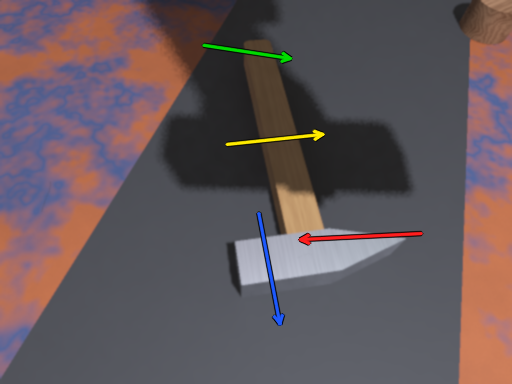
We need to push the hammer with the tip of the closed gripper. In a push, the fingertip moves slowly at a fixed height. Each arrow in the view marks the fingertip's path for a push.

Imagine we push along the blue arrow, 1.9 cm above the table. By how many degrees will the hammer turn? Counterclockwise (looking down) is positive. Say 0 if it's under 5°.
50

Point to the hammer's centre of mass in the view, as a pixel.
(300, 243)
